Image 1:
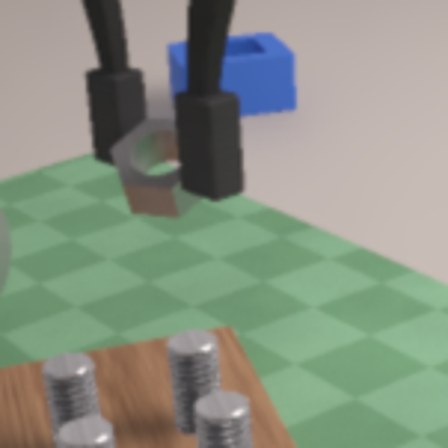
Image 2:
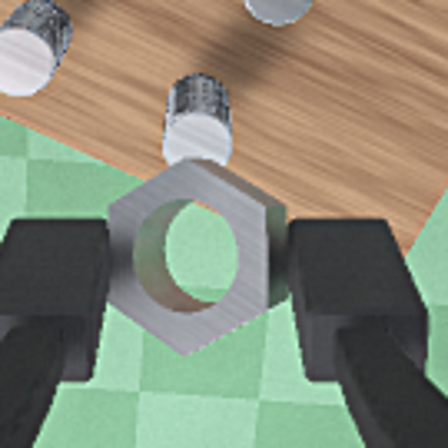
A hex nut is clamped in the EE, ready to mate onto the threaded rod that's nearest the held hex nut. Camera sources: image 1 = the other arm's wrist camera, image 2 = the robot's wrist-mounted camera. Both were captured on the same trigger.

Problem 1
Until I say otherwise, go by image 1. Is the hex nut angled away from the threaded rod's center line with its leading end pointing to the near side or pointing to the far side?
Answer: Far side

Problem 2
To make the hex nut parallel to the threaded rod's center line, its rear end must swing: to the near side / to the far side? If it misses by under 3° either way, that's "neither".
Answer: Far side

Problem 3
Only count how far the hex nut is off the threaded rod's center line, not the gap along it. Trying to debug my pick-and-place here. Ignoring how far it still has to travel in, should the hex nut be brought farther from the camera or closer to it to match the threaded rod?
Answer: Closer

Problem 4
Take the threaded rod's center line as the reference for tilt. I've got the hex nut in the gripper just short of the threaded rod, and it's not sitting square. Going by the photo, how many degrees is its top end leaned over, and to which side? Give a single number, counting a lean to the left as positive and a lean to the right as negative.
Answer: 7.1°
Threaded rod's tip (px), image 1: (191, 340)
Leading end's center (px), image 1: (168, 183)
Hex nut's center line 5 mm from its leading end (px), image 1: (163, 165)
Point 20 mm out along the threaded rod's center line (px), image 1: (182, 243)
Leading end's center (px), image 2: (212, 249)
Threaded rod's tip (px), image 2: (197, 145)
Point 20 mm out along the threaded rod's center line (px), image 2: (197, 208)
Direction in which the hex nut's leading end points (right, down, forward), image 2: [0.33, 0.15, 0.93]
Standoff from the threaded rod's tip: 3.18 cm
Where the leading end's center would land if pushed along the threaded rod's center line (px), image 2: (209, 140)
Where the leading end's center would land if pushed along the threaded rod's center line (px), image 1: (183, 339)

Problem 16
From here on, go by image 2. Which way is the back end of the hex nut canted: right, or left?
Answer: It's canted left.

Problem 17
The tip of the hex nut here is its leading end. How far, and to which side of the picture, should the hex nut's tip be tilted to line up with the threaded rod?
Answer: 18.7° to the left
